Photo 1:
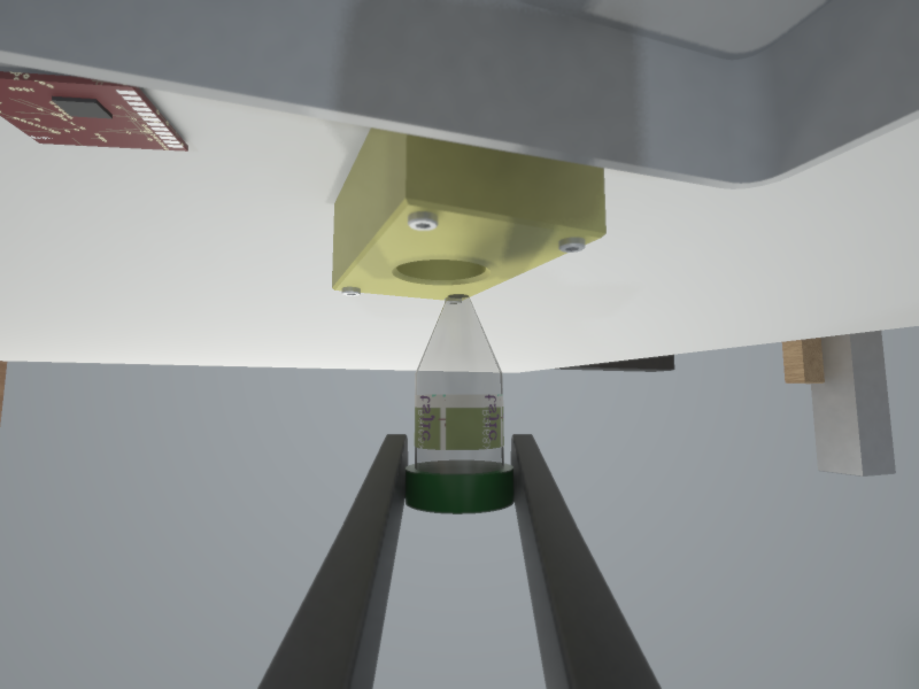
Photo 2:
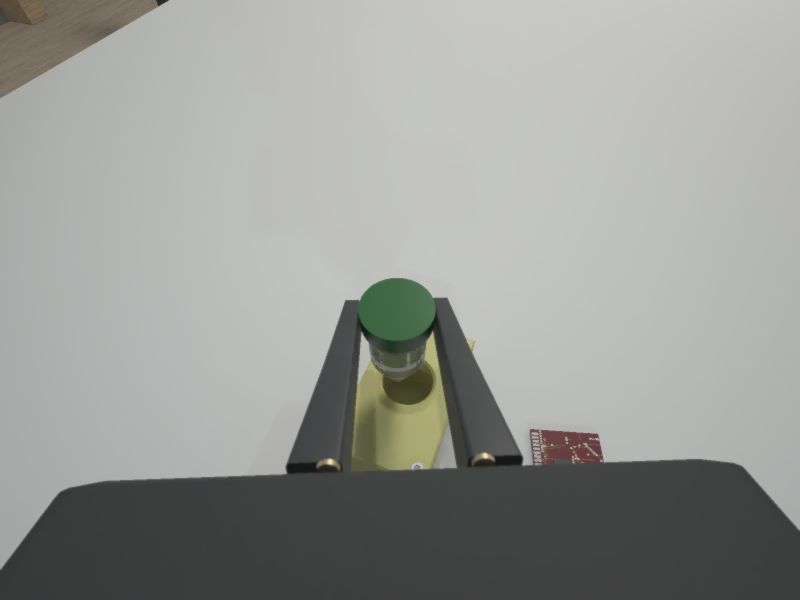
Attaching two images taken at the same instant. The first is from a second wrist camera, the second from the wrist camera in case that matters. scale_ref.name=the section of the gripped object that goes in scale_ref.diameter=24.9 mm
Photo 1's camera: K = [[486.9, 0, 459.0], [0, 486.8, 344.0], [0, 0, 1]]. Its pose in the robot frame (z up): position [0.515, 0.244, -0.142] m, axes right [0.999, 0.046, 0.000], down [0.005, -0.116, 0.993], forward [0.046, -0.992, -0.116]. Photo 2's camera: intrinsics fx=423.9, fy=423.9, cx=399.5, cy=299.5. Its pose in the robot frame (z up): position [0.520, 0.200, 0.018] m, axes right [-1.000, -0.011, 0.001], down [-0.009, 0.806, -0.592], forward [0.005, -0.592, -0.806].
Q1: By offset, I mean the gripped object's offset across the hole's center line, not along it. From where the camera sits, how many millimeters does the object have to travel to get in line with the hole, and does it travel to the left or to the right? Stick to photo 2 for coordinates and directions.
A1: 4.9 mm, to the right
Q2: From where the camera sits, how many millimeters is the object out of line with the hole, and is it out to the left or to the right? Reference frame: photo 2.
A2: 4.9 mm, to the left
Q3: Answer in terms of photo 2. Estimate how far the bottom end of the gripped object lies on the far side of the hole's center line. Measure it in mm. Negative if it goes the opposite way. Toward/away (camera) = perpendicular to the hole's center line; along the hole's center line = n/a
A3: -1.3
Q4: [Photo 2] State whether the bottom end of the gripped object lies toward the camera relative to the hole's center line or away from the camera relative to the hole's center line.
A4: toward
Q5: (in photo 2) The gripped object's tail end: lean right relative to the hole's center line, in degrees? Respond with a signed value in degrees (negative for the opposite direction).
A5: 0
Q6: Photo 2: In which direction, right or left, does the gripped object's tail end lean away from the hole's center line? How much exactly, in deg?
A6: 0°
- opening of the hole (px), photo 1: x=441, y=273
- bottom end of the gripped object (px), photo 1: x=458, y=296
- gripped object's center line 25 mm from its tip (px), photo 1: x=458, y=383
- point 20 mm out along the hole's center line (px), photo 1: x=441, y=341
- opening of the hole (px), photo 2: x=407, y=379
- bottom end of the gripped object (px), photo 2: x=398, y=375
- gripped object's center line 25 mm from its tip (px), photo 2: x=397, y=350
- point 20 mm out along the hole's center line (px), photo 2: x=408, y=360
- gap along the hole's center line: 6.9 mm
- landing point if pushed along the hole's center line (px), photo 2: x=398, y=381
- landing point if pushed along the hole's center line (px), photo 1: x=458, y=272
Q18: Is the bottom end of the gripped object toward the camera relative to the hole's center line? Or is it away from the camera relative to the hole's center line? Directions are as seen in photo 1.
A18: toward
